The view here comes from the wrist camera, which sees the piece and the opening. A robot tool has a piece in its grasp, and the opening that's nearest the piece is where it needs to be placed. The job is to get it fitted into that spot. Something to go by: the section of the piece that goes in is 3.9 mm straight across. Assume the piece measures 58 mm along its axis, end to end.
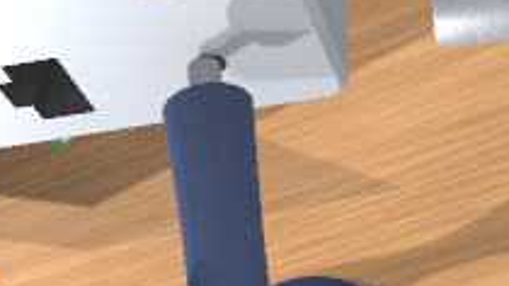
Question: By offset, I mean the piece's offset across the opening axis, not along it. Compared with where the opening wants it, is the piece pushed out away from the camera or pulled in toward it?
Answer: Pulled in
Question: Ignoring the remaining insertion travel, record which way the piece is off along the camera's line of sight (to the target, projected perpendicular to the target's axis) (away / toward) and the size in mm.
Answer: Toward, 1.2 mm
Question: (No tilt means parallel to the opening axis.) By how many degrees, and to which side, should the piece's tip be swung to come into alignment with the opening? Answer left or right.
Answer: 8.6 degrees, right
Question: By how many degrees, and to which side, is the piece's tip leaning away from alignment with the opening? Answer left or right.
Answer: 8.6 degrees, left
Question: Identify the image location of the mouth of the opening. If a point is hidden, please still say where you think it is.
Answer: [210, 63]
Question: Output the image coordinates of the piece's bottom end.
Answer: [203, 65]
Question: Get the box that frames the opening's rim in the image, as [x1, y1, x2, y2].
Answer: [192, 54, 227, 73]
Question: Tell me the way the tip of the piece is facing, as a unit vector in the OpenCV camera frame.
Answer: [-0.22, -0.76, 0.62]
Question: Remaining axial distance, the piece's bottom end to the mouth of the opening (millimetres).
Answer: 1.2 mm
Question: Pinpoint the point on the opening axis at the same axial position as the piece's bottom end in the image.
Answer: [209, 71]
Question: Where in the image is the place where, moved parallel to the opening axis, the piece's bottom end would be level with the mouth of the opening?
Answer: [204, 57]
